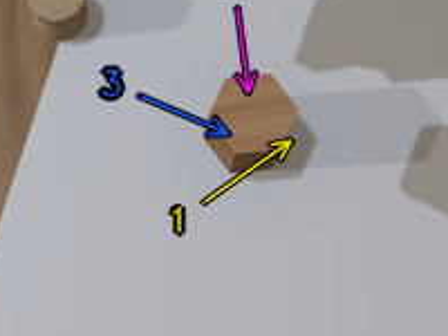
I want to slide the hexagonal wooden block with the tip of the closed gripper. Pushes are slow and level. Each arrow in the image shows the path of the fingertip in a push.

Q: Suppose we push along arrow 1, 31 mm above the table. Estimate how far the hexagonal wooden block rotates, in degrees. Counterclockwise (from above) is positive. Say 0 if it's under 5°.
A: 51
